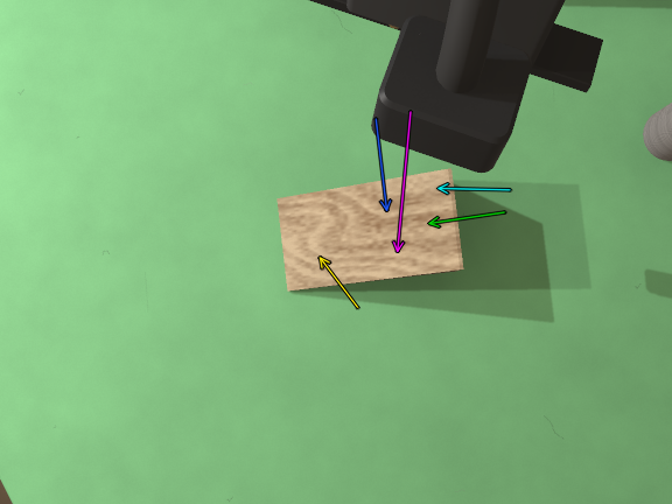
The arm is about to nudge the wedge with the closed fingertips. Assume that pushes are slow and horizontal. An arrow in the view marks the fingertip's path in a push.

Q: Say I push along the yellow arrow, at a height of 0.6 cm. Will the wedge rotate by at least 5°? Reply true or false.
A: true
